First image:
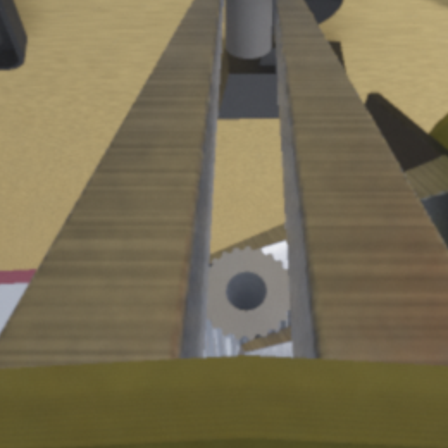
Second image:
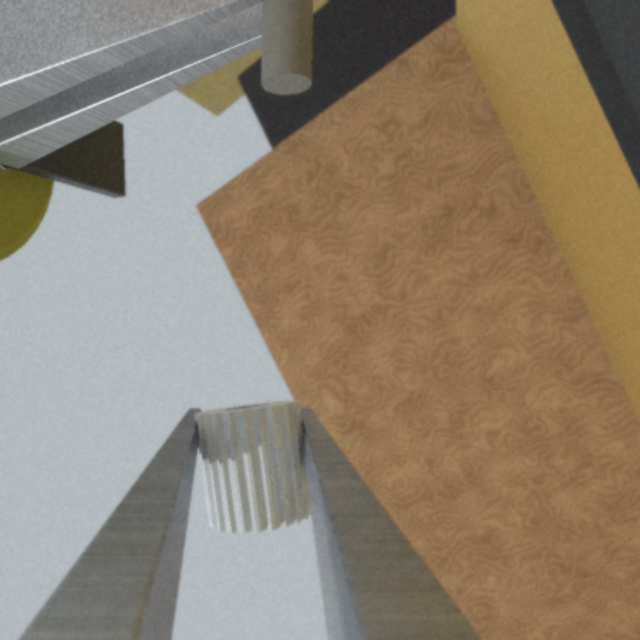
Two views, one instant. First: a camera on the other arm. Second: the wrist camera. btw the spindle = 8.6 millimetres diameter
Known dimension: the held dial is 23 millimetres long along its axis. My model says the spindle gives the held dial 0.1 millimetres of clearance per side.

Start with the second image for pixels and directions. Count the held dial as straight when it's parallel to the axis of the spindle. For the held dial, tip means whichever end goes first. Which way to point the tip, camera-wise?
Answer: Toward the camera.

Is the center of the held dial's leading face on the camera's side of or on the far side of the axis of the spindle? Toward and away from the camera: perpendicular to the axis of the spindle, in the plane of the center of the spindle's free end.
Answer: Far side

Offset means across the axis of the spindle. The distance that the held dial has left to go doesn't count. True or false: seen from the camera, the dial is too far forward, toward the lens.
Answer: False

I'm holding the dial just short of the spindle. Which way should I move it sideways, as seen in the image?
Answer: Right.

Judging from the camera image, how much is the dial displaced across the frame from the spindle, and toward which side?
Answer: 7 mm toward the left

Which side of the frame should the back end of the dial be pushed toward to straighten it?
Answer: Left

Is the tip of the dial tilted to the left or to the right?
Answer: The tip is tilted to the left.
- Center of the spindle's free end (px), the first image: (248, 45)
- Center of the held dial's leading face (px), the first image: (246, 290)
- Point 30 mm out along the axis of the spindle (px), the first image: (248, 168)
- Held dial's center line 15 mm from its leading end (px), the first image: (248, 325)
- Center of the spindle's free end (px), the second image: (286, 84)
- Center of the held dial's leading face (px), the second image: (246, 407)
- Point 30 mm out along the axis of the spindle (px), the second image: (284, 264)
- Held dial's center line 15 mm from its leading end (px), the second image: (256, 480)
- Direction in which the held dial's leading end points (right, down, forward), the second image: [-0.13, -0.99, -0.09]
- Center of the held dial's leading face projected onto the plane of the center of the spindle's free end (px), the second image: (246, 94)
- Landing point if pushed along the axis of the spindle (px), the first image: (245, 70)

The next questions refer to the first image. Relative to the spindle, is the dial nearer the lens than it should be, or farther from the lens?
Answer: Nearer

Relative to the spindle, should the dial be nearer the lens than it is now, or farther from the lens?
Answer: Farther
